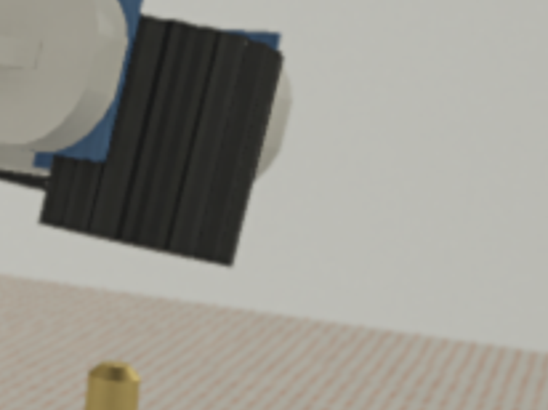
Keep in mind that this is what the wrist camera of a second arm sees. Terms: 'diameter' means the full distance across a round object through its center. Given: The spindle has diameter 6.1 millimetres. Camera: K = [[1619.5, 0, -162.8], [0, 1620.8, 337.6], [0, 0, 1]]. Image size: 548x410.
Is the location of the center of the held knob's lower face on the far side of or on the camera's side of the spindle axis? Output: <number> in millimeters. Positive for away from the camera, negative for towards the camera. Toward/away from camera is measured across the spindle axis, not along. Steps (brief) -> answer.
Leading end at [133, 245], spindle at [115, 363]
Gap along the axis ≈ 14.2 mm
Pushed straight on, it lands at [121, 369]
Its miss has a component of 4.8 px towards the camera
Scale that way ≈ 1.97 px/mm
Offset = 4.8 / 1.97 = 2.4 mm
=> -2.4
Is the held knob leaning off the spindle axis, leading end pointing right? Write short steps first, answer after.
Leading end at [133, 245]
20 mm back along its center line: [176, 68]
If it were straight, that would be at [152, 63]
The difference has a component of 24.8 px right
At about 9.3 px/mm, that's 24.8 / 9.3 = 2.7 mm
Its top leans asin(2.7 / 20) = 8° that way, so its leading end points left
=> no
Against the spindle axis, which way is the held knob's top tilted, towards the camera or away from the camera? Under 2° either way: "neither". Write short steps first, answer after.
If it were straight, the held knob would be seen about 81° from end-on
It's seen about 91° from end-on
Its top leans 91 - 81 = 10° away from the camera, so its leading end points towards the camera
=> away
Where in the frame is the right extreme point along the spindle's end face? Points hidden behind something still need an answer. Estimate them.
[130, 365]
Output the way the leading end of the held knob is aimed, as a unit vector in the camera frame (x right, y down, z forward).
[-0.22, 0.97, 0.08]
